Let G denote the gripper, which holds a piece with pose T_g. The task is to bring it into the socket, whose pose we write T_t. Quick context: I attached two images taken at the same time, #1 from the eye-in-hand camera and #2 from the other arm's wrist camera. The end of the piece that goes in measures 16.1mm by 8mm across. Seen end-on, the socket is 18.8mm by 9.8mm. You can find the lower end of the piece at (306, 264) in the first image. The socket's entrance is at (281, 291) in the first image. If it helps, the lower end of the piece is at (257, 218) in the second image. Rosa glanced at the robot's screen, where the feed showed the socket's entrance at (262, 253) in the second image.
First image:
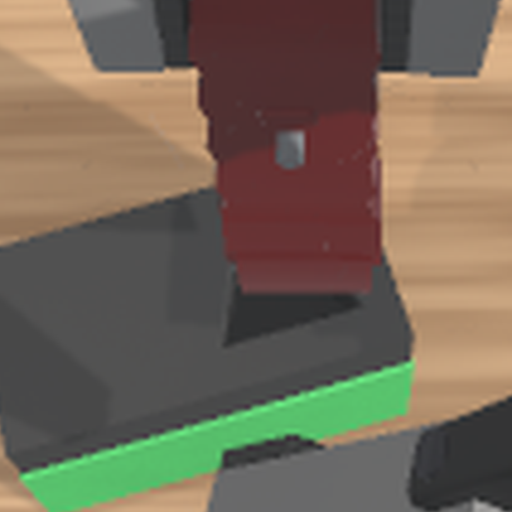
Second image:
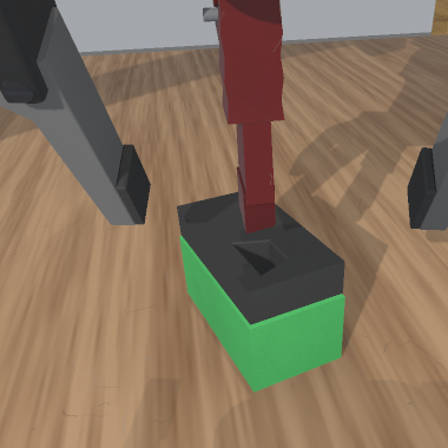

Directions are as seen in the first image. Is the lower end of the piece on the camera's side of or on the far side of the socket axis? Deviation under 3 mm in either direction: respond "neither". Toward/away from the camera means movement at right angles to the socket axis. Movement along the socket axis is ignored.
neither
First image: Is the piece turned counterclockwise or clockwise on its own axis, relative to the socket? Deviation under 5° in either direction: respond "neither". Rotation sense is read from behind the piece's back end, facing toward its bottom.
Clockwise
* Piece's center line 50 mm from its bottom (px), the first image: (292, 68)
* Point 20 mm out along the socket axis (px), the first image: (275, 233)
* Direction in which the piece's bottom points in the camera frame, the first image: [0.04, 0.39, 0.92]
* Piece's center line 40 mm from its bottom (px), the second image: (248, 54)
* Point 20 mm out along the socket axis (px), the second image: (259, 187)
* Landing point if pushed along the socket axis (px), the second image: (259, 260)
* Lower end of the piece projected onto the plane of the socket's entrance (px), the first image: (308, 300)
